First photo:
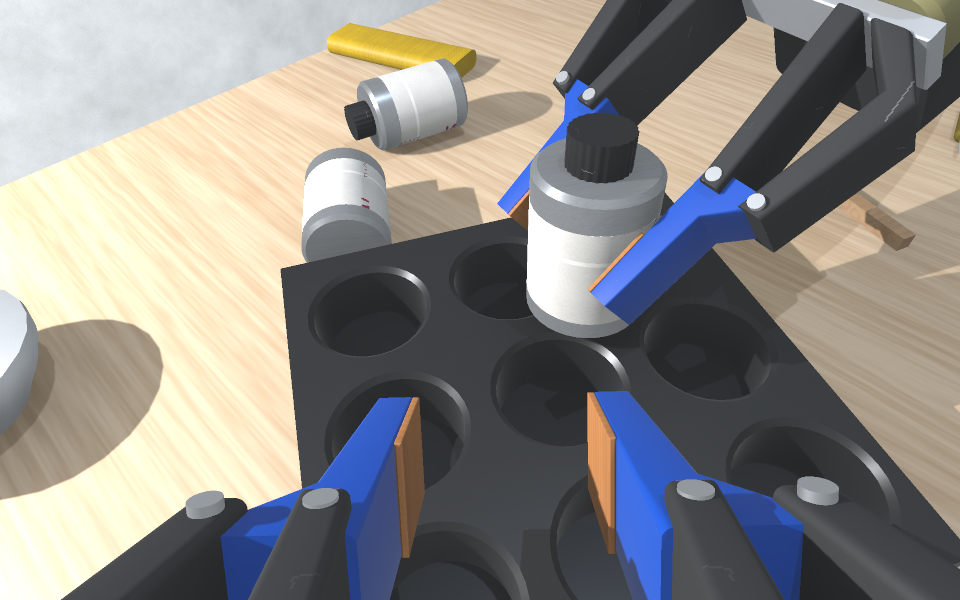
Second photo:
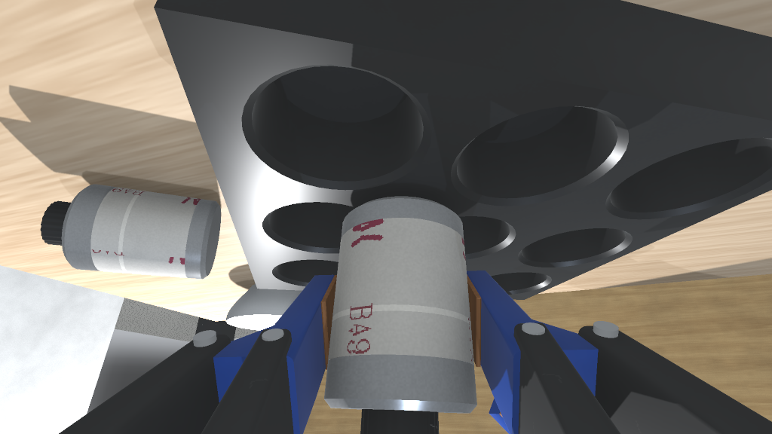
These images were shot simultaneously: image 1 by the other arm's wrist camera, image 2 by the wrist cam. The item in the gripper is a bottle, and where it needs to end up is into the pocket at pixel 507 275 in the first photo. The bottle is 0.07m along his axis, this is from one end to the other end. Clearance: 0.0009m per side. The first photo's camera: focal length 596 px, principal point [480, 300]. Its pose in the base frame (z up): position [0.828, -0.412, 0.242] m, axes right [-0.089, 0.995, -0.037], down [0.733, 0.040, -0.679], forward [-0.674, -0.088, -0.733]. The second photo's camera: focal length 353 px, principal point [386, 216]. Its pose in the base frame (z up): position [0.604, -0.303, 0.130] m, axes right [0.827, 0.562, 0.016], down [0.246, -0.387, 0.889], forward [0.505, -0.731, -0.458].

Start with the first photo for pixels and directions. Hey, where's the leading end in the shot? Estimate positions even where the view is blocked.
[582, 300]
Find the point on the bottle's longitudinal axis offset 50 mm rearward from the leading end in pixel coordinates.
[595, 187]
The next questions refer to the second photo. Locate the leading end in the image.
[402, 225]
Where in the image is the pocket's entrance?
[325, 231]
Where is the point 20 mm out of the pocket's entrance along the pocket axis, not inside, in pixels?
[321, 280]
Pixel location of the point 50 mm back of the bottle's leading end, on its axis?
[400, 377]
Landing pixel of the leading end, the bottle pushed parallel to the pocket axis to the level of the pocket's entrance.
[401, 213]
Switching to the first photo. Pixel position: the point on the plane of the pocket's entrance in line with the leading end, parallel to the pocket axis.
[581, 308]
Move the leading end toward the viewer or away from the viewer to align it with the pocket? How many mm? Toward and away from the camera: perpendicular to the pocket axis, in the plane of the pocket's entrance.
away, 15.9 mm
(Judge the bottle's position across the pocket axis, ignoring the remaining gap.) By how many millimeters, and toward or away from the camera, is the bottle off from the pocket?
15.9 mm toward the camera.
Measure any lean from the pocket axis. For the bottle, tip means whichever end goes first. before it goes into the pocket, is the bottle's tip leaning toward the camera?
yes
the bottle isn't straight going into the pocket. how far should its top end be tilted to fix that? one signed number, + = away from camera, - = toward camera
-3°
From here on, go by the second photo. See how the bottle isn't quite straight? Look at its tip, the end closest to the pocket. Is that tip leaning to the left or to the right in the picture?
Right
